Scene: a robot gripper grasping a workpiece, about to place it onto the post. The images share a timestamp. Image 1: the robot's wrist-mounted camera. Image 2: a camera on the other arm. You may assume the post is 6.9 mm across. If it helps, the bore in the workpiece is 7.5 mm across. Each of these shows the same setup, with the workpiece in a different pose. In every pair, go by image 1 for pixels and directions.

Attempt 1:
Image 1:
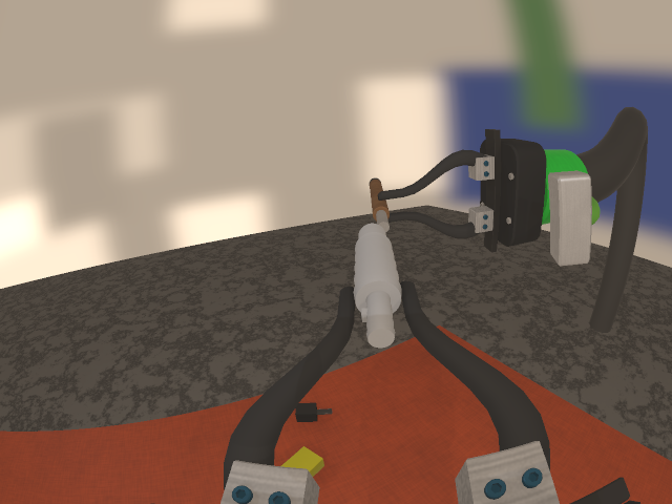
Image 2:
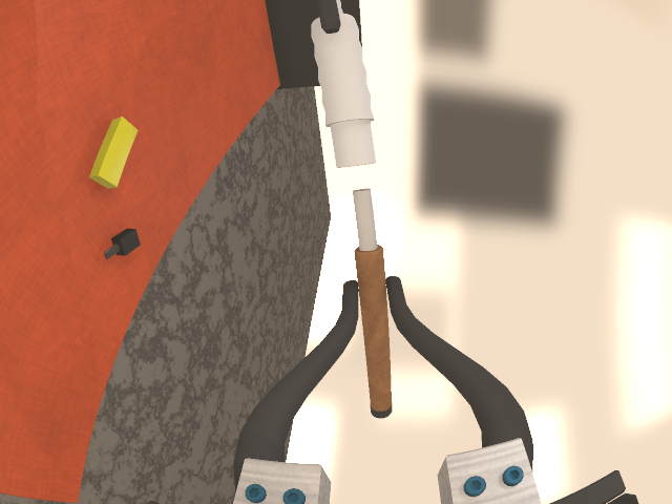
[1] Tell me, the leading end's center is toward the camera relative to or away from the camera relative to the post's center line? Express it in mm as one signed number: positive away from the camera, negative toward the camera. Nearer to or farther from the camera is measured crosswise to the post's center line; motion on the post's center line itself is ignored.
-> 0.7

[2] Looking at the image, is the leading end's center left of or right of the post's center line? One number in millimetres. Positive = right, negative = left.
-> -7.1

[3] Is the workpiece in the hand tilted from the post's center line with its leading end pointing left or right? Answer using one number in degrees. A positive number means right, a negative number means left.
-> -1
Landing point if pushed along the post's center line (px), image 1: (371, 229)
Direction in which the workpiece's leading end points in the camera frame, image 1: [0.09, -0.43, 0.90]
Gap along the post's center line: 9.1 mm

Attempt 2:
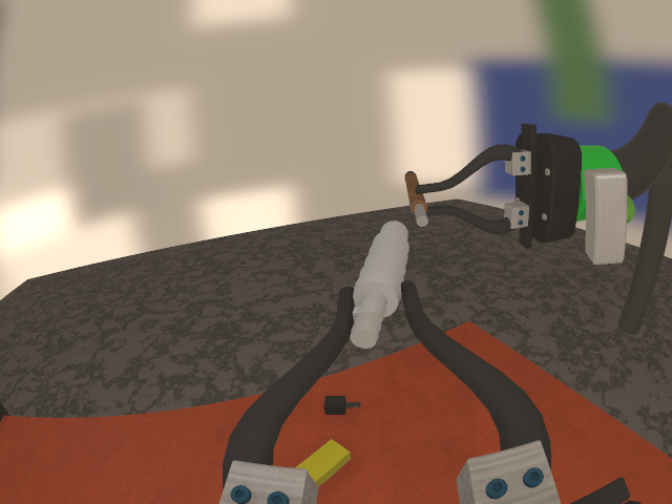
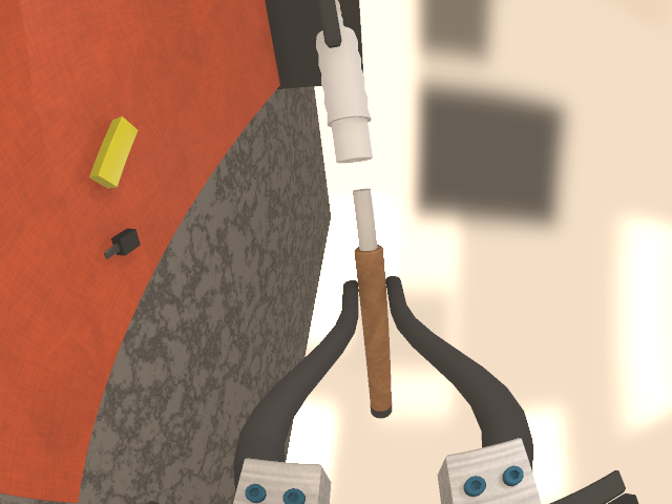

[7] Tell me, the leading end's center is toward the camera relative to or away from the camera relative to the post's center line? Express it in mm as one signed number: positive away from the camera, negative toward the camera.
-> 0.8

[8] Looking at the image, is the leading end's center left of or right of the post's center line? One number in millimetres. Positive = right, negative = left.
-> -16.8

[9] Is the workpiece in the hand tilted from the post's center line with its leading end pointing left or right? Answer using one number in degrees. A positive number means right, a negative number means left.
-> 7
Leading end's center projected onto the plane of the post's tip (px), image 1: (394, 226)
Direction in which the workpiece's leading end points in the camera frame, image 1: [0.30, -0.46, 0.84]
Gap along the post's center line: 10.9 mm

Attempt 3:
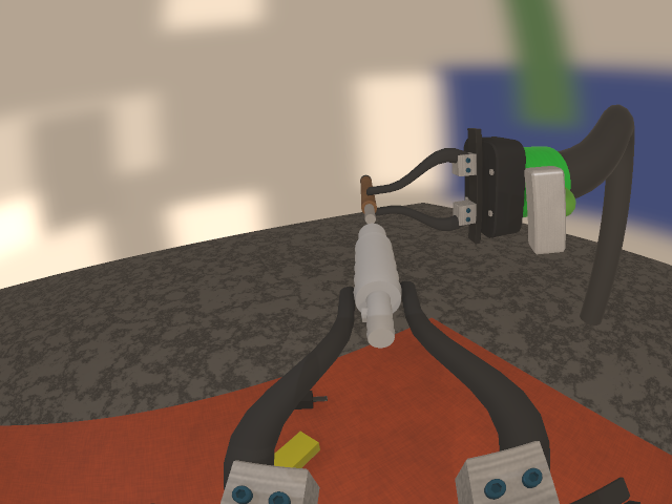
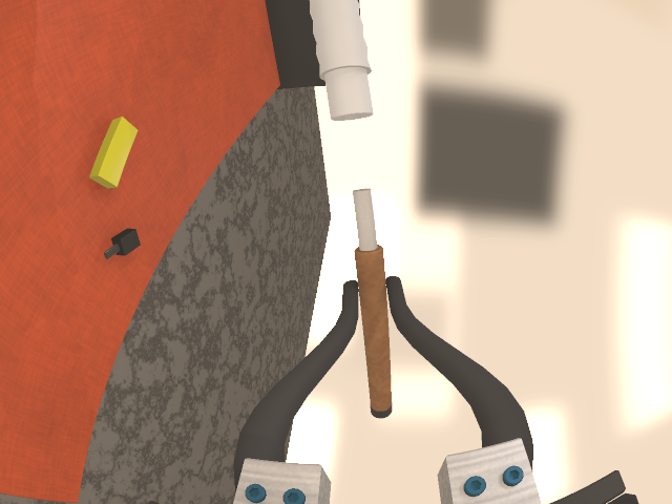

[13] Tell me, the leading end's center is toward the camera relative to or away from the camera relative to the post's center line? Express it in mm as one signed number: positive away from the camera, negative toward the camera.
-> 0.0

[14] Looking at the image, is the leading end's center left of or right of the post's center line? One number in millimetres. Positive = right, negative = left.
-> 0.0

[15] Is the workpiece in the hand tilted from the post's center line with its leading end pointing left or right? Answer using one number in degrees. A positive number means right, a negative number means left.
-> 0
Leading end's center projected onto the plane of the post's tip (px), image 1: (370, 219)
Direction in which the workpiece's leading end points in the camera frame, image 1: [0.09, -0.43, 0.90]
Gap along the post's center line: 27.0 mm

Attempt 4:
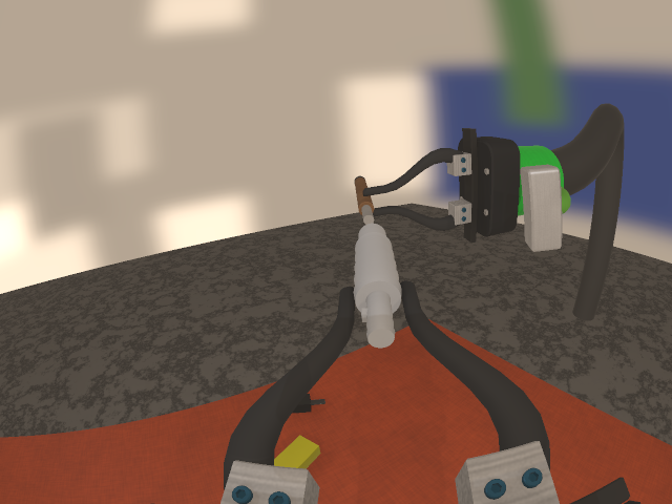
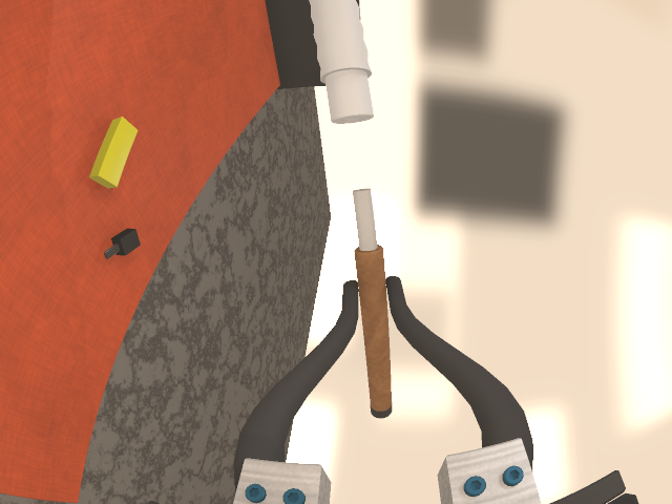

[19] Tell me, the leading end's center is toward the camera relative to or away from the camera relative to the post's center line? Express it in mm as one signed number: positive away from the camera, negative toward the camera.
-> 0.0

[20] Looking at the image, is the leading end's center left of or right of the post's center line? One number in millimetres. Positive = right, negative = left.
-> 0.0

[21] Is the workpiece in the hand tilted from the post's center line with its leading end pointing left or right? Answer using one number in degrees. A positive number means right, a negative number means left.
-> 2
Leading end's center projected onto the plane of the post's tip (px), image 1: (368, 220)
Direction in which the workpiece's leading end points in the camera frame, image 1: [0.09, -0.43, 0.90]
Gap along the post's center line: 26.1 mm
